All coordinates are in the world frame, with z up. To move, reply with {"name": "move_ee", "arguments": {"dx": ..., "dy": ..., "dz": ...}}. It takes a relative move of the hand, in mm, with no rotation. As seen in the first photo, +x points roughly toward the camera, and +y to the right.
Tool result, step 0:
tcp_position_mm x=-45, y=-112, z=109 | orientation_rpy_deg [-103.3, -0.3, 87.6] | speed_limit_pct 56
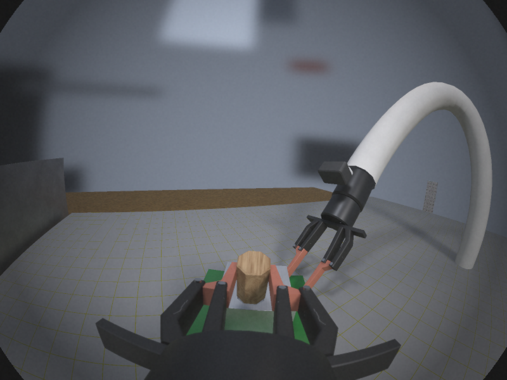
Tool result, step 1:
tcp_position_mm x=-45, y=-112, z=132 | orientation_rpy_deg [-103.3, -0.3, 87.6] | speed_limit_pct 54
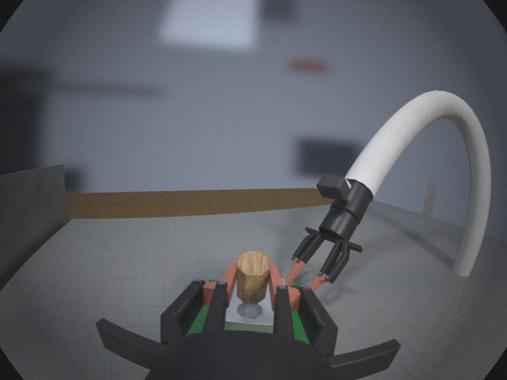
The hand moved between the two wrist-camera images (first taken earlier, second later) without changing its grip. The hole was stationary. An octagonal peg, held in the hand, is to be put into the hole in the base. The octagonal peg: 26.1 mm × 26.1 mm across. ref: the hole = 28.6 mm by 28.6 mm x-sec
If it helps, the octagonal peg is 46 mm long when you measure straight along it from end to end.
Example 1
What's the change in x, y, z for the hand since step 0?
x=0, y=0, z=23

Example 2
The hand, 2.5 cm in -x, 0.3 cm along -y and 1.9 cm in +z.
{"name": "move_ee", "arguments": {"dx": -25, "dy": -3, "dz": 19}}
